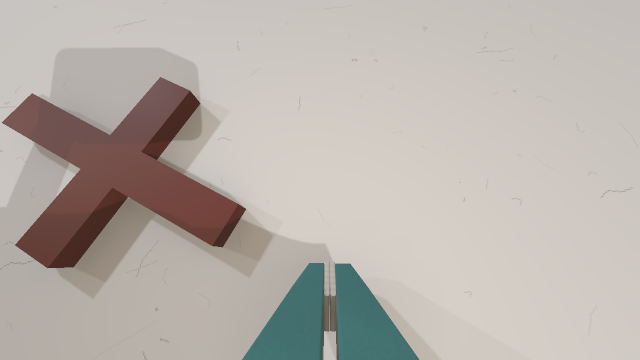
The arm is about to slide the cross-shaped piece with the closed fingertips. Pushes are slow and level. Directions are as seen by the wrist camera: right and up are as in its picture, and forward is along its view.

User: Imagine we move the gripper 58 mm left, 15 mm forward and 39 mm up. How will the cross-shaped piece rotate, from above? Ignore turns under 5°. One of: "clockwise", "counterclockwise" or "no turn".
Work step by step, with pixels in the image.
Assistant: The push goes from (329, 278) to (200, 178).
In the image, it goes mostly left.
The center of mass is at (120, 164).
The push's line passes above the center of mass.
Pushing left, above the center of mass, turns it counterclockwise.
Answer: counterclockwise

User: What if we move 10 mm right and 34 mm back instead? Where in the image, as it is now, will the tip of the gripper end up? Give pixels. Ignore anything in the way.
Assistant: (376, 333)

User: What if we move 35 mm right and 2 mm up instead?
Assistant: (420, 272)
